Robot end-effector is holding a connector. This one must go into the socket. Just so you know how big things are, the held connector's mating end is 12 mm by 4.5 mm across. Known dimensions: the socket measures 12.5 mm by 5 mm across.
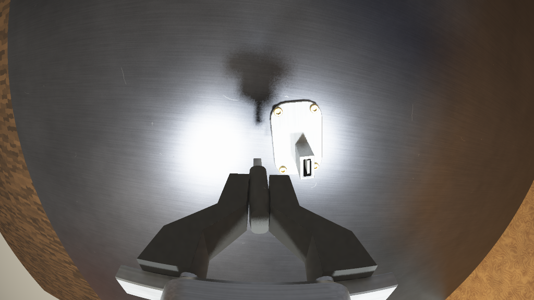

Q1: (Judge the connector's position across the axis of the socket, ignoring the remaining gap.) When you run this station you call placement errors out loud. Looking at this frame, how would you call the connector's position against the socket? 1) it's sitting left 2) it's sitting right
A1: 1
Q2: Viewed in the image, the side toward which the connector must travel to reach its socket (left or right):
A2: Right
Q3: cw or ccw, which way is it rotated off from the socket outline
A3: cw
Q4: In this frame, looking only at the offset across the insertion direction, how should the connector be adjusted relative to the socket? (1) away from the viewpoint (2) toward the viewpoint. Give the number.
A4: 1
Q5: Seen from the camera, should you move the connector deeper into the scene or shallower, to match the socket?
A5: Deeper
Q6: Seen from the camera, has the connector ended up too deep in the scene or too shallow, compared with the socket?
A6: Too shallow
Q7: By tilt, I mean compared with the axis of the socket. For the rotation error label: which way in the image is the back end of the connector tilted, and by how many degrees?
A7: Right, 2°
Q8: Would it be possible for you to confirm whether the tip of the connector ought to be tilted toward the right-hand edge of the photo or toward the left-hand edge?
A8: It ought to be tilted toward the right-hand edge.
